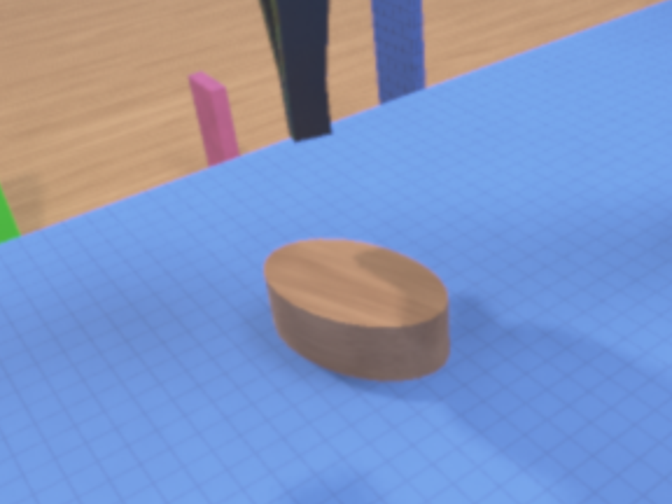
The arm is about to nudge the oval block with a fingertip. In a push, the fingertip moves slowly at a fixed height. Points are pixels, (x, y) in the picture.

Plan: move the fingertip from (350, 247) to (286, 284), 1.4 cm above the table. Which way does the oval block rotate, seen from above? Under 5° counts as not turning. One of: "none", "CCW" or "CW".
CCW
